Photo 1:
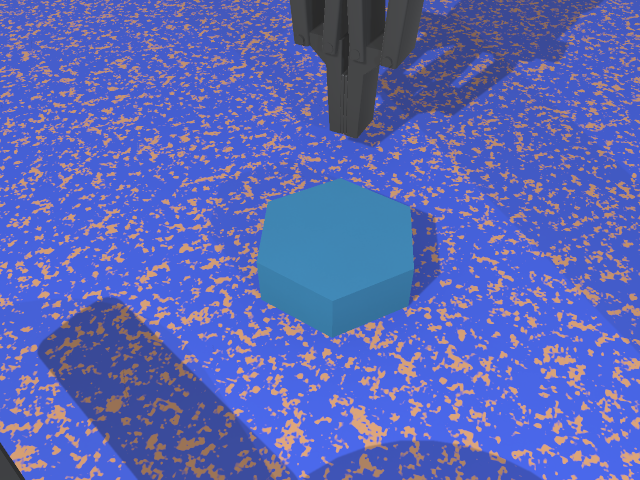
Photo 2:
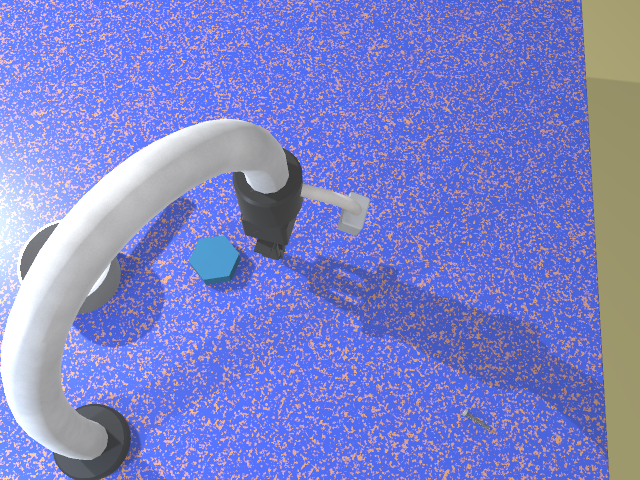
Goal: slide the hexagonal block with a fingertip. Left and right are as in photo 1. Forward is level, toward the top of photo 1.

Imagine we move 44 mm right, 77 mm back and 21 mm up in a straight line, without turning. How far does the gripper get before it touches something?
All the way
